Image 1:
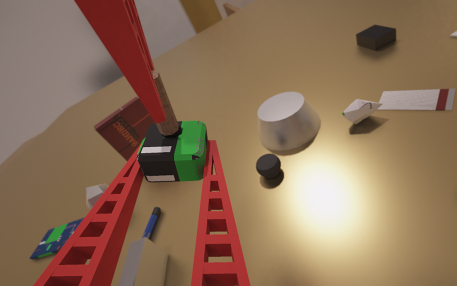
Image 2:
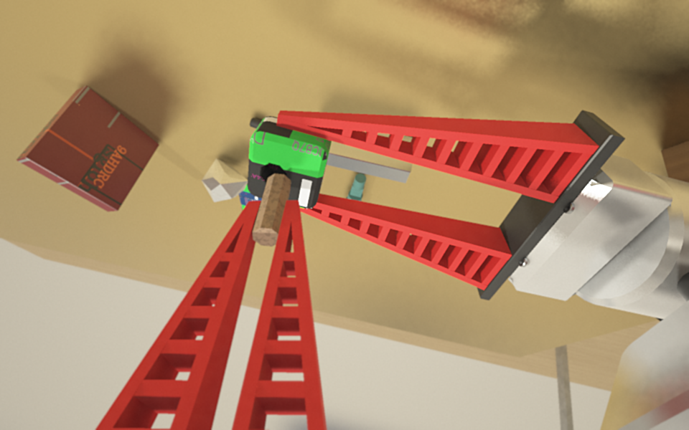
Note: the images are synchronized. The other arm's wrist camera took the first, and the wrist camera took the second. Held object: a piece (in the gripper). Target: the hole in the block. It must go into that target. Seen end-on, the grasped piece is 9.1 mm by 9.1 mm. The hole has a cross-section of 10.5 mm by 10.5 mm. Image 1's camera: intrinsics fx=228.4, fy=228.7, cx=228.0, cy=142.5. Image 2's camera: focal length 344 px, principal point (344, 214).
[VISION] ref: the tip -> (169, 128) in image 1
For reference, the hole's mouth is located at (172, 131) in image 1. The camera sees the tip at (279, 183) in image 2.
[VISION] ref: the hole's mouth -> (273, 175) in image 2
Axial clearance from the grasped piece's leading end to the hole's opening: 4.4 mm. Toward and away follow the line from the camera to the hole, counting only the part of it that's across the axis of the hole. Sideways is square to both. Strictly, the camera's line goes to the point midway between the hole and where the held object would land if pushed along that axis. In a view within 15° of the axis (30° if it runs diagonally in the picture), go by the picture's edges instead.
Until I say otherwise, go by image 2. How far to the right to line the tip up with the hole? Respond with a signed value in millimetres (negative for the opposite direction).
-3.5
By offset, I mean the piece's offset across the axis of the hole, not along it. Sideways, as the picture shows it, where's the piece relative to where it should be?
Too far right
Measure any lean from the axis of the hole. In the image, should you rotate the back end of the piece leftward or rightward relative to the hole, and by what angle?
Leftward, 6.6°
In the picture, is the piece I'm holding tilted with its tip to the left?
Yes
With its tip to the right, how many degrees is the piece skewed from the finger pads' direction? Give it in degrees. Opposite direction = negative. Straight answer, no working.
0.0
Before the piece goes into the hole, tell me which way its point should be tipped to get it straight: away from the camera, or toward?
Away
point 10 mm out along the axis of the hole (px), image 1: (168, 115)
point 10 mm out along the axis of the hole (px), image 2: (266, 188)
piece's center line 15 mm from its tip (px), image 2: (273, 208)
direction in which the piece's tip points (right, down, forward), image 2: [0.02, -0.70, 0.71]
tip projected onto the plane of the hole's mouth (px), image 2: (282, 177)
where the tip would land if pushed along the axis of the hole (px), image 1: (171, 135)
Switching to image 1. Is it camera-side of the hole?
Yes.
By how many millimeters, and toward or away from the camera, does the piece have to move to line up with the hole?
3.5 mm away from the camera.
